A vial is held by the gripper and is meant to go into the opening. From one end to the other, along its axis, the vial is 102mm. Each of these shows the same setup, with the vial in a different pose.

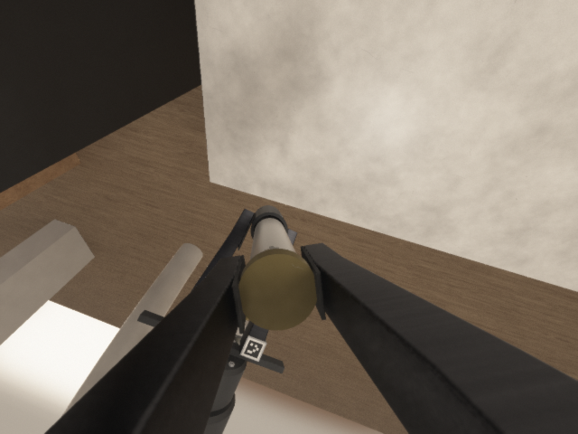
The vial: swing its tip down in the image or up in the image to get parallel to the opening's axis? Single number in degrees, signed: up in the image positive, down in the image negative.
0
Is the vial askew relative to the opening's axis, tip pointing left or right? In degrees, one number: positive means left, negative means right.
0
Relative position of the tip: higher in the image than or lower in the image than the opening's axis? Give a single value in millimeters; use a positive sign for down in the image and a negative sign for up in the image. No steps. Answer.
0
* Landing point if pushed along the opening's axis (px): (269, 230)
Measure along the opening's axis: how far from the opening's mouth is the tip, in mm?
Hard to tell when looking along the axis: about 0 to 12 mm. A look from the side would settle it.

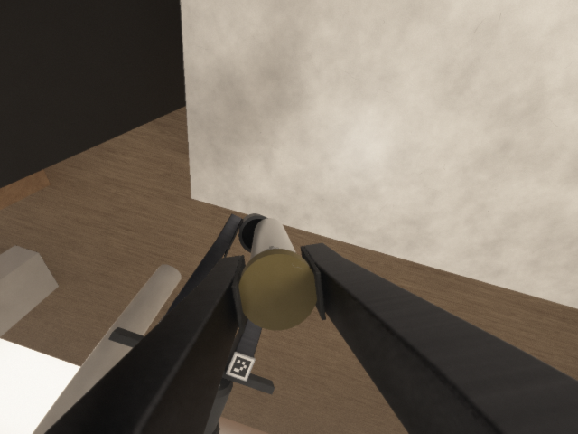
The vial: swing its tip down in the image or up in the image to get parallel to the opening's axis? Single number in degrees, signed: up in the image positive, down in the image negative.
-6
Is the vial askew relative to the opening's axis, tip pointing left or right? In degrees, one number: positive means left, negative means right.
-4
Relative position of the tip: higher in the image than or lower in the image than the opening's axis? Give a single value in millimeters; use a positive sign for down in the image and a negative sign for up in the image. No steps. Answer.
-2
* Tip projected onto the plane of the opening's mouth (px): (269, 232)
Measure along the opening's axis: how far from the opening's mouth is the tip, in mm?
Hard to tell when looking along the axis: about 0 to 5 mm. A look from the side would settle it.

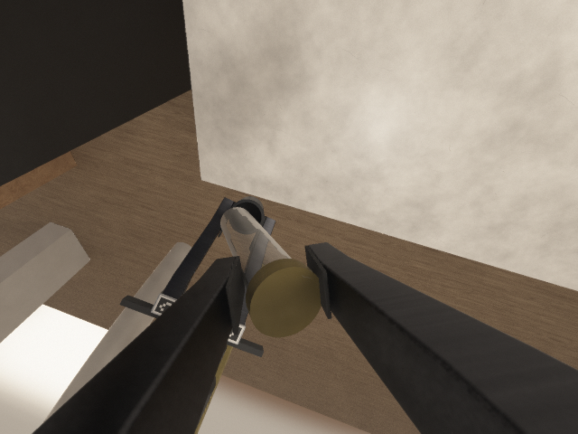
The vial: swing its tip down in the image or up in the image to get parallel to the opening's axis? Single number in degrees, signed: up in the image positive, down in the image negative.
-8
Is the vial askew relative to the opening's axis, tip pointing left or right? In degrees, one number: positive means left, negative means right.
15
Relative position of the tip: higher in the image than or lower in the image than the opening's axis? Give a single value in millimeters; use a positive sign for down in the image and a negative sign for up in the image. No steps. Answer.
1
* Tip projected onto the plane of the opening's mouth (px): (239, 218)
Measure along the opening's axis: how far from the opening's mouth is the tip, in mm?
Hard to tell when looking along the axis: about 6 to 27 mm. A look from the side would settle it.

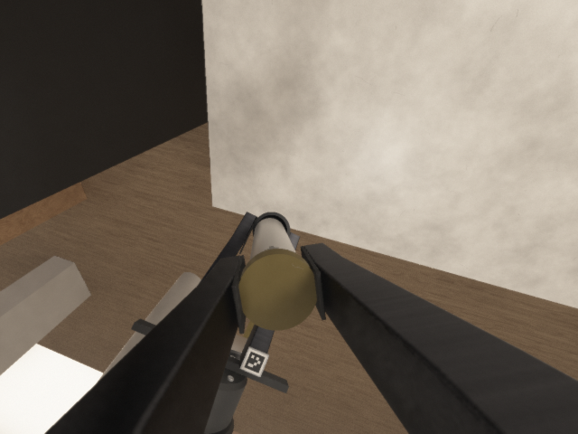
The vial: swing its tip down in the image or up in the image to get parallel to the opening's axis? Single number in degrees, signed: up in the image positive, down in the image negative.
-8
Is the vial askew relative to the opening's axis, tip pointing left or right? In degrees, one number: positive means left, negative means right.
0
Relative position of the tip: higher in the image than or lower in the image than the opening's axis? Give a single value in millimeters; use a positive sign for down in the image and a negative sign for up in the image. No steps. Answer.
1
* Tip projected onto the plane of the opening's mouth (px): (269, 232)
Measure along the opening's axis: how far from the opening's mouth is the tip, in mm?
Hard to tell when looking along the axis: about 0 to 9 mm. A look from the side would settle it.

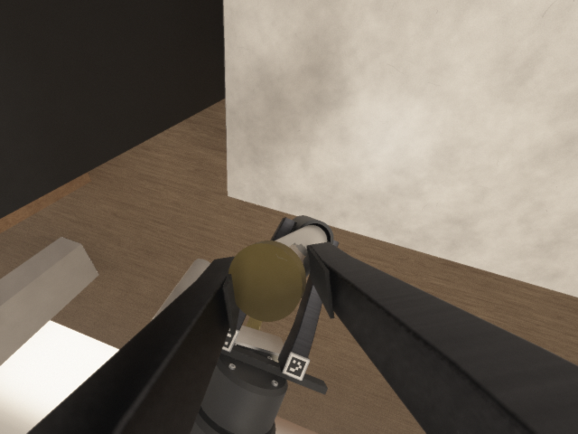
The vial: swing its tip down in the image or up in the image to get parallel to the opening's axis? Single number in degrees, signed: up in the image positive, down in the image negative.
1
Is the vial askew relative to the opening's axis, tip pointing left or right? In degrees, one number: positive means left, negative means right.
-20
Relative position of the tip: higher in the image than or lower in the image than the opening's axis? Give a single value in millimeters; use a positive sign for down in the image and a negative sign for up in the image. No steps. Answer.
0
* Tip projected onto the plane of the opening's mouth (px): (310, 239)
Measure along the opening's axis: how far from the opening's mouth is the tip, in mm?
Hard to tell when looking along the axis: about 0 to 7 mm. A look from the side would settle it.

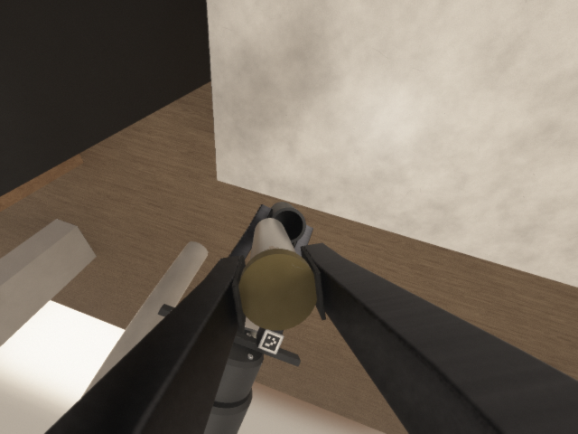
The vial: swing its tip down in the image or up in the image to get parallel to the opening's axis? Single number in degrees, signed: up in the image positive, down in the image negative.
0
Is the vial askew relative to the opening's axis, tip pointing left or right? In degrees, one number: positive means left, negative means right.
0
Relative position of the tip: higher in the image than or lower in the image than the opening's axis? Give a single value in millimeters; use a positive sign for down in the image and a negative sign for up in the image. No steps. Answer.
3
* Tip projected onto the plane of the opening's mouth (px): (269, 230)
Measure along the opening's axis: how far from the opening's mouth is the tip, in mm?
Hard to tell when looking along the axis: about 0 to 15 mm. A look from the side would settle it.

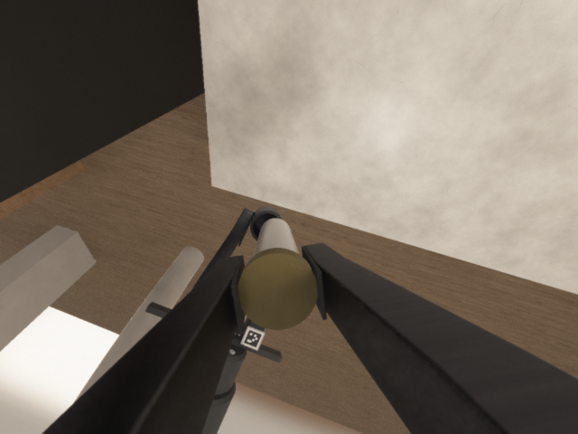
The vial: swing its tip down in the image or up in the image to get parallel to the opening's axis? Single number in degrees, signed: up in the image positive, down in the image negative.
-1
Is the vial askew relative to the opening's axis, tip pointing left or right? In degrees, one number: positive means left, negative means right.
-2
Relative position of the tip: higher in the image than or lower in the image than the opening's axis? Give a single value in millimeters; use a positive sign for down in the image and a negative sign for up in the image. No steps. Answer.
0
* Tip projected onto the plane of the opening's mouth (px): (274, 227)
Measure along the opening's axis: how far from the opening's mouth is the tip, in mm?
Hard to tell when looking along the axis: about 8 to 30 mm. A look from the side would settle it.
